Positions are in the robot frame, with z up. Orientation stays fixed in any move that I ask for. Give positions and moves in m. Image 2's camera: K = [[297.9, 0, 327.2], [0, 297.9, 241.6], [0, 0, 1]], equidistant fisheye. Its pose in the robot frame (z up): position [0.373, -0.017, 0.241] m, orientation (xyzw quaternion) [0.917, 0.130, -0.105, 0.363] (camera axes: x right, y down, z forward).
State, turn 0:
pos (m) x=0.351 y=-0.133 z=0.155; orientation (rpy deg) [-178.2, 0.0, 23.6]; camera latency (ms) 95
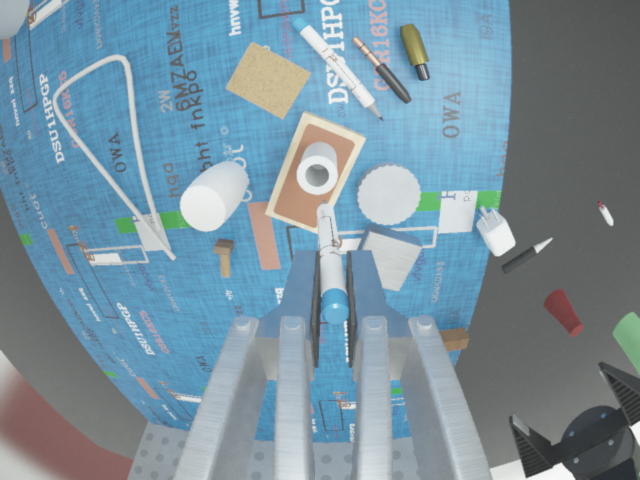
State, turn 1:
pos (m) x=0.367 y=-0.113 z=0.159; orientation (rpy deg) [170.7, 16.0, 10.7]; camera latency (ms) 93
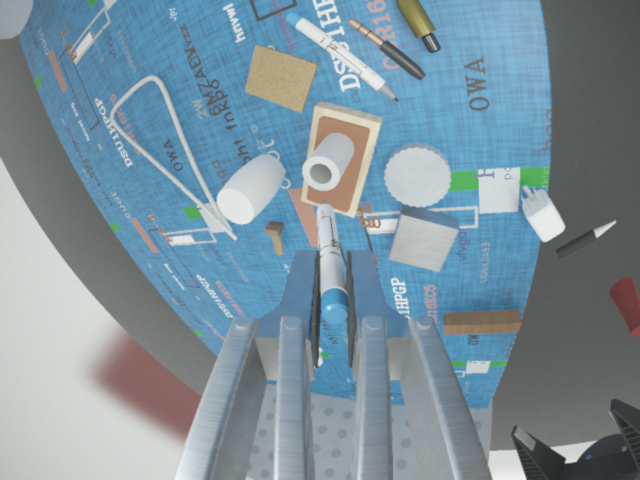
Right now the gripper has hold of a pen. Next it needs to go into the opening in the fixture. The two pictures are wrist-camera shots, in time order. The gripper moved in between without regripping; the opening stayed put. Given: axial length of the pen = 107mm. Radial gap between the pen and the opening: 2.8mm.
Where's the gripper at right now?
x=0.367 y=-0.113 z=0.159
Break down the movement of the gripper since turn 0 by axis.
x=0.016 y=0.020 z=0.004
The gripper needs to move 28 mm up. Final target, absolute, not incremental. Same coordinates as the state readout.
x=0.367 y=-0.113 z=0.187
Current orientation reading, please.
[170.7, 16.0, 10.7]
